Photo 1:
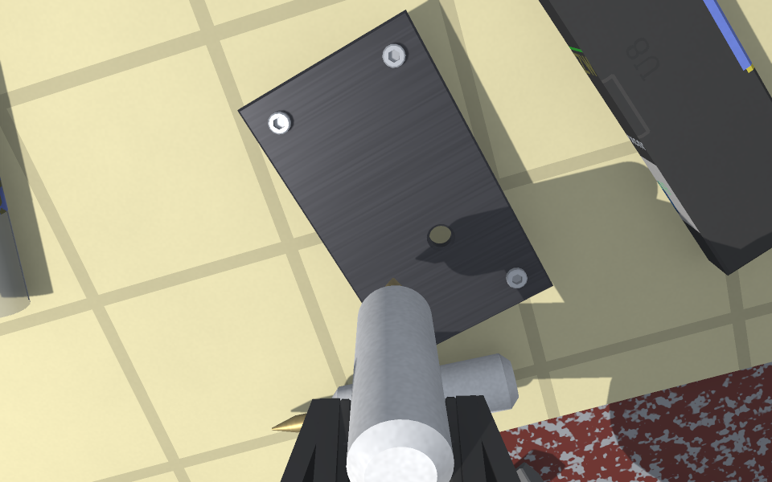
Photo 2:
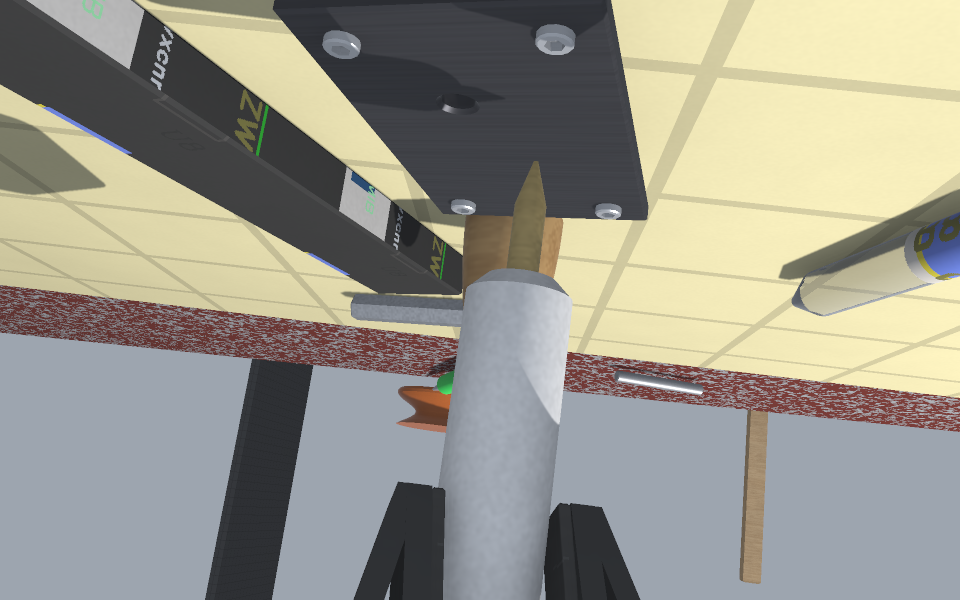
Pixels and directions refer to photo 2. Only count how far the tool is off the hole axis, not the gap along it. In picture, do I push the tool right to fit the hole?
No
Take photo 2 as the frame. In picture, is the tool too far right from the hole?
Yes
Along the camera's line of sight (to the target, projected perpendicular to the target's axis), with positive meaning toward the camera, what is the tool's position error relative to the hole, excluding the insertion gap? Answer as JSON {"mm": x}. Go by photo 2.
{"mm": 3}
